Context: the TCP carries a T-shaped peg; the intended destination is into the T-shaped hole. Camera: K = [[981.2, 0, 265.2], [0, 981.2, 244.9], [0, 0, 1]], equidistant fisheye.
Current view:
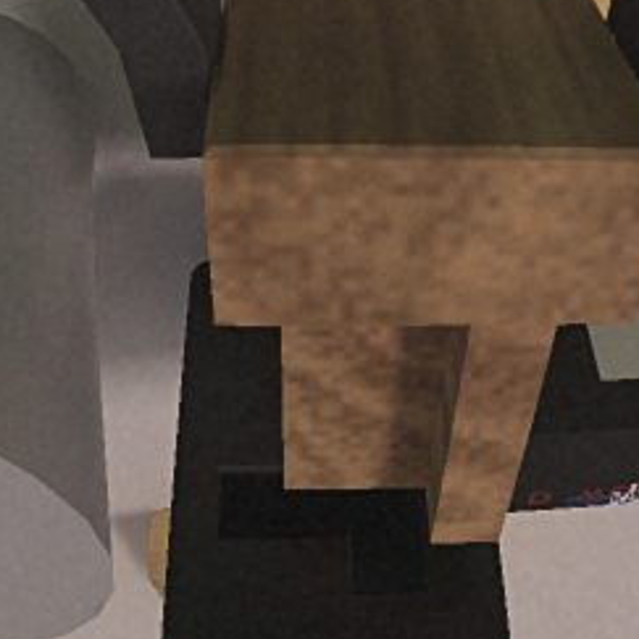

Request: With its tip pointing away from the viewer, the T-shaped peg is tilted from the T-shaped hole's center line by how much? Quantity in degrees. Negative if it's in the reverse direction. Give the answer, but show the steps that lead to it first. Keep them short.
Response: If it were straight, the T-shaped peg would be seen about 32° from end-on
It's seen about 38° from end-on
Its tail end leans 38 - 32 = 6° away from the viewer, so its tip points toward the viewer
Answer: -6
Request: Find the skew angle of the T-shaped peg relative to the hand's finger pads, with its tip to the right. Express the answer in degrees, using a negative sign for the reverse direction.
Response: 0
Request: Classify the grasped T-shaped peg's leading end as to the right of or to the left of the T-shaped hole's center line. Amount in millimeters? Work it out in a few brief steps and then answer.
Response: Tip at (386, 458), T-shaped hole at (318, 500)
Gap along the axis ≈ 12.4 mm
Pushed straight in, it lands at (384, 491)
Its miss has a component of 65.7 px to the right
Scale that way ≈ 5.16 px/mm
Offset = 65.7 / 5.16 = 12.7 mm
Answer: 12.7 mm right
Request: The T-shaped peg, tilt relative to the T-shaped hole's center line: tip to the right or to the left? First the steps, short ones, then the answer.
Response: Tip at (386, 458)
50 mm back along its center line: (407, 251)
If it were straight, that would be at (395, 275)
The difference has a component of 13.7 px to the right
At about 6.8 px/mm, that's 13.7 / 6.8 = 2.0 mm
Its tail end leans asin(2.0 / 50) = 2° that way, so its tip points to the left
Answer: Left
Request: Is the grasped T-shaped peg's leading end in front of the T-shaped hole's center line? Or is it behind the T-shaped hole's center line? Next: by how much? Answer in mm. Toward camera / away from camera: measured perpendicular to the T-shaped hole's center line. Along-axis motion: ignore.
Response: 1.8 mm behind
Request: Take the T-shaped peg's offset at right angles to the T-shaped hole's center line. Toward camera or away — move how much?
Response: 1.8 mm toward the camera.
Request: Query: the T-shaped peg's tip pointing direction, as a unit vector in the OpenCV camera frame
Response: [0.02, 0.77, 0.64]
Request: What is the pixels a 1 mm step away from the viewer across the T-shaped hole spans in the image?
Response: 4.5
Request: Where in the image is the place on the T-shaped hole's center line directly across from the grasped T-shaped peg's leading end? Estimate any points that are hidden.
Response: (317, 467)
